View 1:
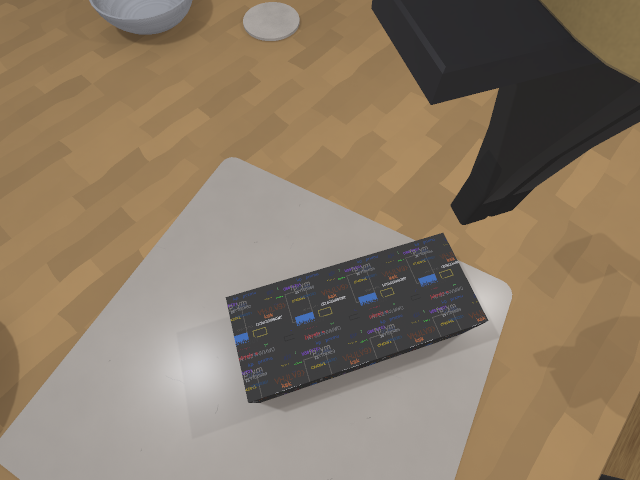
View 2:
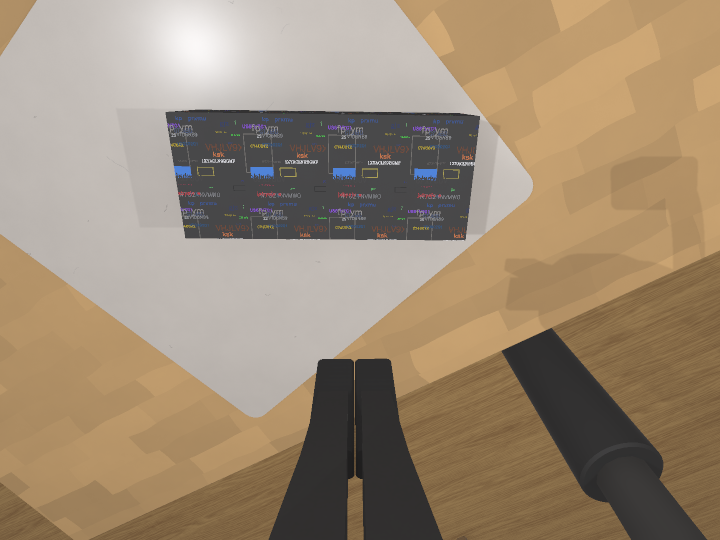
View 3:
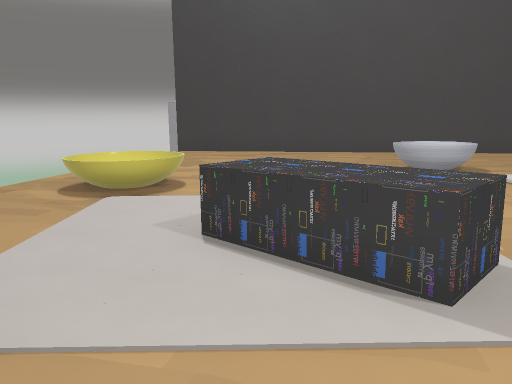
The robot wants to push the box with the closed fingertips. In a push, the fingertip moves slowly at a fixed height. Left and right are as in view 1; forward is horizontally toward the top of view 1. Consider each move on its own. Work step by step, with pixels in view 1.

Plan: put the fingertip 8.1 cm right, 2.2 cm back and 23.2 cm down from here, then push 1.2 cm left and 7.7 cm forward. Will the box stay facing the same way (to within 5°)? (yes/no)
Center of mass: (352, 316)
Path: (468, 357) to (443, 276)
Looking along the push, its line passes 9.9 cm right of the center of mass.
Pushing on the right turns it counterclockwise.
Answer: no

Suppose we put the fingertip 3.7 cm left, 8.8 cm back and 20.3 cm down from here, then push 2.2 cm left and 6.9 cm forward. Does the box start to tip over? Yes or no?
Center of mass: (352, 316)
Path: (342, 443) to (313, 348)
The push is 4.4 cm up, and the edge of the base is 4.9 cm past the center of mass.
Tipping takes table friction over about 1.1, and most tables have less.
Answer: No

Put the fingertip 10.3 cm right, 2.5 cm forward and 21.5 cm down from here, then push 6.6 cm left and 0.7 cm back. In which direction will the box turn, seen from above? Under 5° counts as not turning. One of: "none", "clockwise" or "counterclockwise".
Center of mass: (352, 316)
Path: (489, 301) to (419, 308)
The line of the push goes through the center of mass.
That leaves almost no lever to turn it.
Answer: none

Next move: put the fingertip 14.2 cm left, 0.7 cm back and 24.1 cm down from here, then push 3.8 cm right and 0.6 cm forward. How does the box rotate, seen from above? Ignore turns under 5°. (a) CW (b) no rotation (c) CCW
Center of mass: (352, 316)
Path: (226, 342) to (267, 335)
Looking along the push, its line passes 0.1 cm right of the center of mass.
That leaves almost no lever to turn it.
Answer: b

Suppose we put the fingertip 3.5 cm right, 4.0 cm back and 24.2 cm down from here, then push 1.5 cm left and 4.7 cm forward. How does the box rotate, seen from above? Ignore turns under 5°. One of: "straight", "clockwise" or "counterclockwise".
Center of mass: (352, 316)
Path: (417, 379) to (396, 326)
Looking along the push, its line passes 4.1 cm right of the center of mass.
Pushing on the right turns it counterclockwise.
Answer: counterclockwise

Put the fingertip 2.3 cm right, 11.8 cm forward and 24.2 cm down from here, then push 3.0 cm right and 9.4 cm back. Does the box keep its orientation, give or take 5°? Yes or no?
Center of mass: (352, 316)
Path: (390, 225) to (428, 309)
Looking along the push, its line passes 7.8 cm left of the center of mass.
Pushing on the left turns it clockwise.
Answer: No
